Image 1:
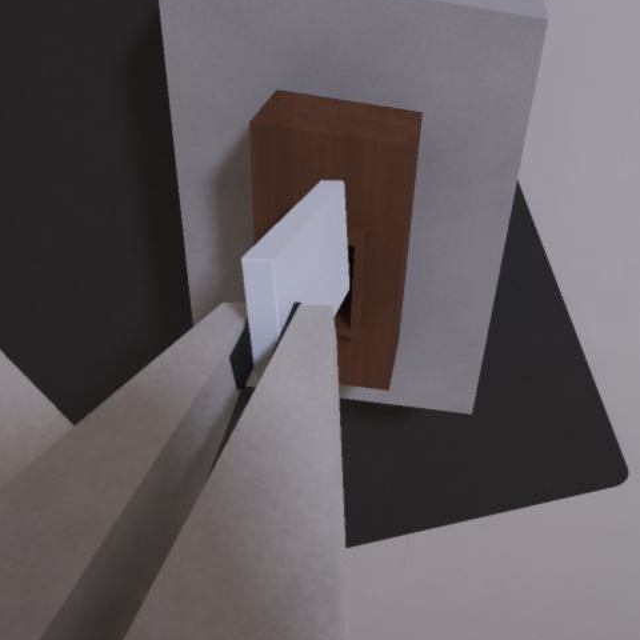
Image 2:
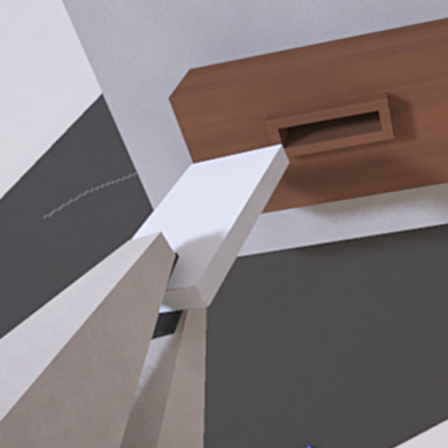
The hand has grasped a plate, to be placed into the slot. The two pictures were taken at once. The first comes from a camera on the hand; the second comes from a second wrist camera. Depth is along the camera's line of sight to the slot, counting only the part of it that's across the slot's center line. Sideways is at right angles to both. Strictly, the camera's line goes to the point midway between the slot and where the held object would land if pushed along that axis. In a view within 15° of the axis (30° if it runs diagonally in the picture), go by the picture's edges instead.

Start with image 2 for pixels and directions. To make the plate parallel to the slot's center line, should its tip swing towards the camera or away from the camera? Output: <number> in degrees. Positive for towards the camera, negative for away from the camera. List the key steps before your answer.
Tip at x=239, y=163
30 mm back along its center line: x=186, y=241
If it were straight, that would be at x=212, y=233
The difference has a component of 15.8 px away from the camera
At about 4.24 px/mm, that's 15.8 / 4.24 = 3.7 mm
Its back end leans asin(3.7 / 30) = 7° that way, so its tip points towards the camera
Final answer: -7
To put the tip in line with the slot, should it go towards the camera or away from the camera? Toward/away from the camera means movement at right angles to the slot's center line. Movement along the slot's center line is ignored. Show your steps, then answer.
Image 2: tip at x=239, y=163, slot at x=330, y=129
Image 1: tip at x=336, y=235, slot at x=341, y=288
Let g be the gap along the axis, d the offset away from image 2's camera, and s the offset to the right in image 2
s ≈ -18.4 mm
In image 2 it looks 10.3 mm out along the axis: 0.4 g + 0.91 d + 0.14 s = 10.3
In image 1 it looks -10.3 mm out along the axis: 0.59 g - 0.21 d + 0.78 s = -10.3
Solving: g = 10.3 mm, d = 9.6 mm
Final answer: Towards
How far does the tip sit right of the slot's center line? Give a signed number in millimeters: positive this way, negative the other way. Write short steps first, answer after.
Tip at x=239, y=163, slot at x=330, y=129
Gap along the axis ≈ 10.4 mm
Pushed straight in, it lands at x=246, y=144
Its miss has a component of 76.9 px left
Scale that way ≈ 4.18 px/mm
Offset = 76.9 / 4.18 = 18.4 mm
Final answer: -18.4
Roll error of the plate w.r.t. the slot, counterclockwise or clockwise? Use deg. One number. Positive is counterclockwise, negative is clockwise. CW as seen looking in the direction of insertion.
7
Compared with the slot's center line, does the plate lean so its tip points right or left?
Right
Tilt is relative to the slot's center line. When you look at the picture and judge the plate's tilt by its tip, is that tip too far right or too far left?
The tip is too far right.
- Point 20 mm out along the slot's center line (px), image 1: x=323, y=338
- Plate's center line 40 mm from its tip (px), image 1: x=280, y=312
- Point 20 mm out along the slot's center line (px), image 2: x=325, y=167
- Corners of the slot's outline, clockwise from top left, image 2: x=277, y=128, x=378, y=110, x=382, y=130, x=283, y=148
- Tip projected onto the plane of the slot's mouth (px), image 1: x=345, y=212
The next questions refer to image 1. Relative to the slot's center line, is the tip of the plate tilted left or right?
Right
